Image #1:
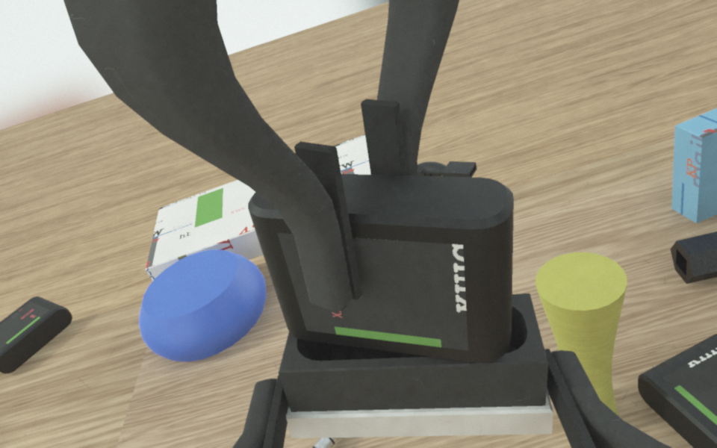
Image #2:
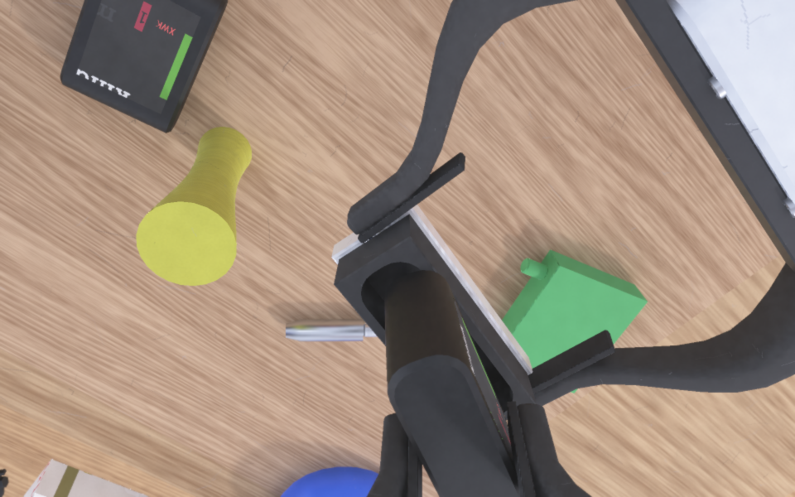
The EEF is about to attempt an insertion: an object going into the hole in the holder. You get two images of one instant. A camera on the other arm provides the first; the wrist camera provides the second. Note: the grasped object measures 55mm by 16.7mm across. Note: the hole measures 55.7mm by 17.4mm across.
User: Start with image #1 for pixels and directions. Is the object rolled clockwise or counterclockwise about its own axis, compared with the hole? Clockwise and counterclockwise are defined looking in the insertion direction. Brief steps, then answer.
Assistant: Across its leading end, its midline runs from (296, 316) to (505, 340)
Matched to the hole, that would run from (291, 332) to (504, 322)
So it's rolled about 12° clockwise
=> clockwise
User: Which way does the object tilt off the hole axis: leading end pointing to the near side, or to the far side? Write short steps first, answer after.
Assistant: Leading end at (394, 327)
30 mm back along its center line: (378, 231)
If it were straight, that would be at (379, 227)
The difference has a component of 3.7 px to the near side
At about 2.62 px/mm, that's 3.7 / 2.62 = 1.4 mm
Its rear end leans asin(1.4 / 30) = 3° that way, so its leading end points to the far side
=> far side
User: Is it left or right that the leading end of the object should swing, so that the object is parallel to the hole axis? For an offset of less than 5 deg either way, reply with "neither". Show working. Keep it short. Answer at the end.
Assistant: Leading end at (394, 327)
30 mm back along its center line: (378, 231)
If it were straight, that would be at (379, 227)
The difference has a component of 1.2 px left
At about 4.68 px/mm, that's 1.2 / 4.68 = 0.3 mm
Its rear end leans asin(0.3 / 30) = 1° that way, so its leading end points right
=> neither
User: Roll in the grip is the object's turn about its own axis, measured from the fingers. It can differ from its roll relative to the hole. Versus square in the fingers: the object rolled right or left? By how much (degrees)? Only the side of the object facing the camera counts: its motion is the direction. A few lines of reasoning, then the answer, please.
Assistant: Across its leading end, its midline runs from (296, 316) to (505, 340)
Square in the fingers, that would run from (310, 297) to (497, 365)
So it's rolled about 16° right
=> 16 deg right
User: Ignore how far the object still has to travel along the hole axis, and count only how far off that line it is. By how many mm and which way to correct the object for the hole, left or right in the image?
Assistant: 3.3 mm right
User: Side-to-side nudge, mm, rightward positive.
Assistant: 3.3 mm
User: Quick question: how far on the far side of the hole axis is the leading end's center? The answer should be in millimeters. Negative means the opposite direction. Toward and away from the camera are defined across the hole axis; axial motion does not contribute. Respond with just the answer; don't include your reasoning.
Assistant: 0.6
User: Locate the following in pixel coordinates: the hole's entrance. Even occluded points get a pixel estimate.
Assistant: (408, 330)
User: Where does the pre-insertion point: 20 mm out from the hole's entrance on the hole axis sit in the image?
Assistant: (400, 266)
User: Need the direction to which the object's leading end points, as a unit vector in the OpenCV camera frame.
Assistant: [0.15, 0.80, 0.59]
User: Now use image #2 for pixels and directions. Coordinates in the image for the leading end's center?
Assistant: (446, 359)
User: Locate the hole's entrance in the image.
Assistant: (440, 348)
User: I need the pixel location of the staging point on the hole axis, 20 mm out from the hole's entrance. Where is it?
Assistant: (445, 397)
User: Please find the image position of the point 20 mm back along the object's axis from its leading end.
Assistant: (456, 407)
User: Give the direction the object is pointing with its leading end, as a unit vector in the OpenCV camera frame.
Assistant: [-0.04, -0.39, 0.92]
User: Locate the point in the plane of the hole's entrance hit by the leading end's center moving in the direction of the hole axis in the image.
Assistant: (446, 357)
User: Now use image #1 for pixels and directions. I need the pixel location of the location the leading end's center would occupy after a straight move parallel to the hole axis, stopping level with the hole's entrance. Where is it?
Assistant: (395, 330)
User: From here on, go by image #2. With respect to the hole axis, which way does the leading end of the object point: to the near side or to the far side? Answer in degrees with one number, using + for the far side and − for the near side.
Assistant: 1
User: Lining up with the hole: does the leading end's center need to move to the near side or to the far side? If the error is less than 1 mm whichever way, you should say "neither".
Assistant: near side
